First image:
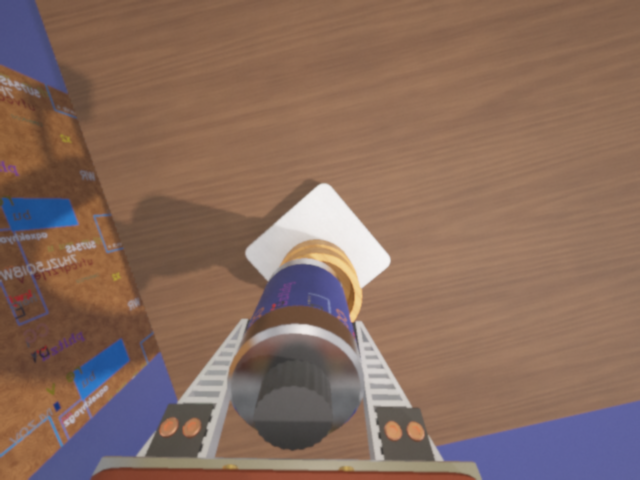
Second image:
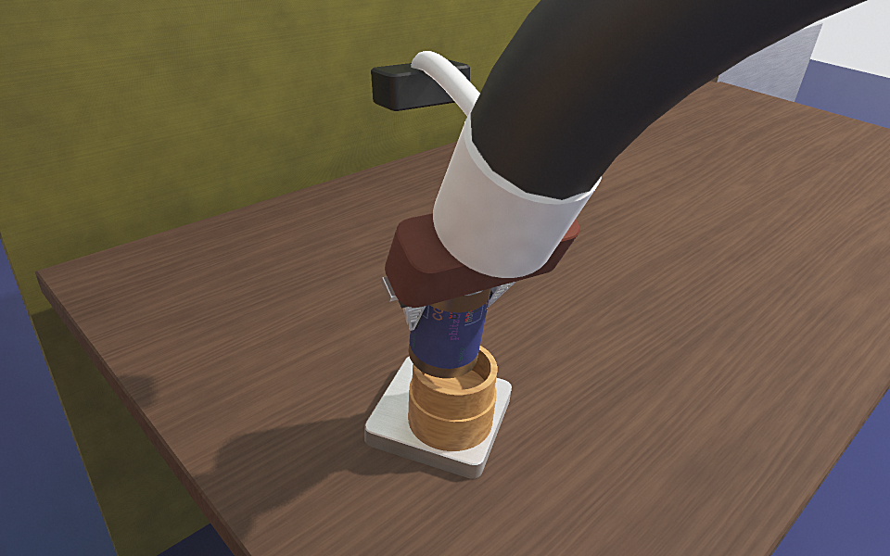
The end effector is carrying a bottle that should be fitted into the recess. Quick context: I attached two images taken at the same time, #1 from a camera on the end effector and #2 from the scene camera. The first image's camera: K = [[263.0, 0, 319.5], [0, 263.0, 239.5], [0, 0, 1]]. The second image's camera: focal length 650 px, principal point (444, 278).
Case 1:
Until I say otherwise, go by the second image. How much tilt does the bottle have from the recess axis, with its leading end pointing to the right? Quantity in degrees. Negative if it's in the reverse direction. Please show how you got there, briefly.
Leading end at (442, 354)
50 mm back along its center line: (450, 304)
If it were straight, that would be at (447, 300)
The difference has a component of 3.6 px to the right
At about 1.42 px/mm, that's 3.6 / 1.42 = 2.5 mm
Its tail end leans asin(2.5 / 50) = 3° that way, so its leading end points to the left
So: -3
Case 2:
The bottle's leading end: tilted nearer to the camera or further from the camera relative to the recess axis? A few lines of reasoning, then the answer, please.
Leading end at (442, 354)
50 mm back along its center line: (450, 304)
If it were straight, that would be at (447, 300)
The difference has a component of 3.2 px nearer to the camera
At about 0.83 px/mm, that's 3.2 / 0.83 = 3.9 mm
Its tail end leans asin(3.9 / 50) = 4° that way, so its leading end points further from the camera
So: Further
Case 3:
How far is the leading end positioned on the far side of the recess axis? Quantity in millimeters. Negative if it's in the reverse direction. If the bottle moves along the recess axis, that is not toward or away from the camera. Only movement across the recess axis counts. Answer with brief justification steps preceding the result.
The second image: leading end at (442, 354), recess at (455, 364)
The first image: leading end at (304, 294), recess at (316, 297)
Let g be the gap along the axis, d the offset away from the second image's camera, and s the offset to the right in the second image
s ≈ -9.9 mm
In the second image it looks 6.8 mm out along the axis: 0.75 g + 0.66 d + 0.01 s = 6.8
In the first image it looks -2.2 mm out along the axis: 0.35 g - 0.78 d + 0.52 s = -2.2
Solving: g = 9.0 mm, d = 0.2 mm
So: 0.2
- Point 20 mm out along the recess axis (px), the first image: (316, 309)
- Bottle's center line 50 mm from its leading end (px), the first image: (300, 339)
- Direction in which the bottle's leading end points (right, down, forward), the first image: [-0.02, -0.23, 0.97]
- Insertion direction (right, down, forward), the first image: [-0.02, -0.14, 0.99]
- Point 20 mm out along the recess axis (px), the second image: (457, 344)
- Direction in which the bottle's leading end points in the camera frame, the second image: [-0.11, 0.78, 0.62]
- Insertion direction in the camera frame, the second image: [-0.06, 0.83, 0.55]
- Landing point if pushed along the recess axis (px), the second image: (442, 363)
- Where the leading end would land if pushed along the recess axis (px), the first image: (305, 290)
